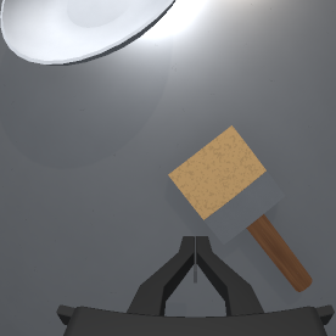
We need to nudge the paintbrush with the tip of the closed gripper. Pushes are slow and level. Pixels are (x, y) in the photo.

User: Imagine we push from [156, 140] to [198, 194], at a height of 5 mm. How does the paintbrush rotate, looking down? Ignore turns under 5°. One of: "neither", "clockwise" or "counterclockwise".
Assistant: counterclockwise
